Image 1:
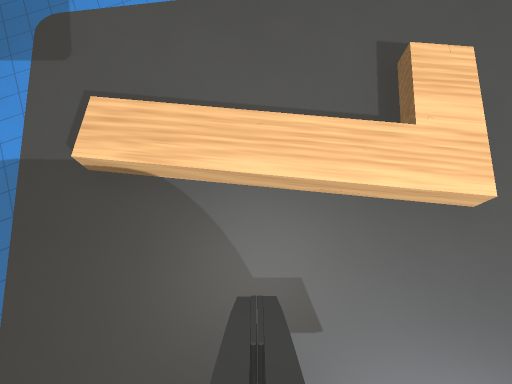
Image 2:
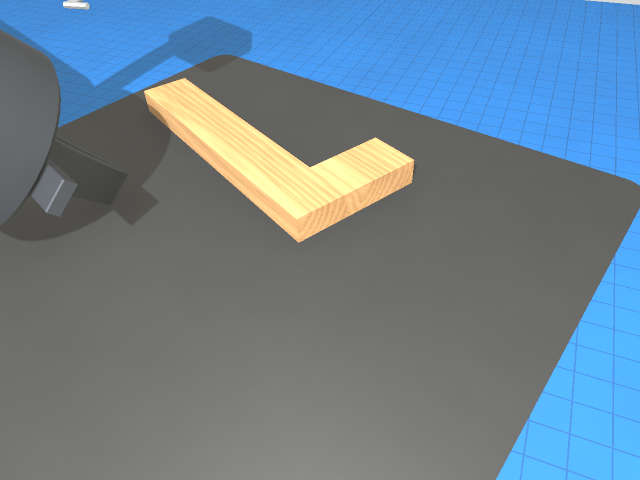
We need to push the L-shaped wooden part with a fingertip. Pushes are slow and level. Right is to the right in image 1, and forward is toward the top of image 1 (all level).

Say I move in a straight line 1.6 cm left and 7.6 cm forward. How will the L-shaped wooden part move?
It slides, and turns clockwise by about 20° (seen from above).

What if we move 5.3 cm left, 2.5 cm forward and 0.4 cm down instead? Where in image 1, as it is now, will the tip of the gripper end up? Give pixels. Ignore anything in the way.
(115, 242)

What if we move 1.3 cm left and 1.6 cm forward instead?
(220, 266)
